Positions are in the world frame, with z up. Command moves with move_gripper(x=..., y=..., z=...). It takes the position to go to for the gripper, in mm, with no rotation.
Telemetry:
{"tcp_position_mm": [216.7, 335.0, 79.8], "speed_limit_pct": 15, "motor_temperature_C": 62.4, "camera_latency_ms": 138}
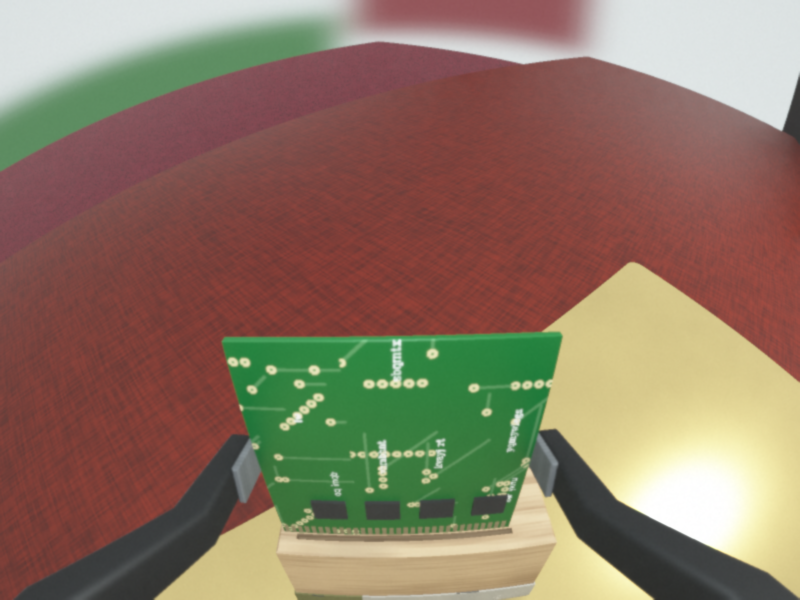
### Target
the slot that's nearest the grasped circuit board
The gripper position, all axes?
[216.7, 335.0, 79.8]
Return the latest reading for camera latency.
138 ms
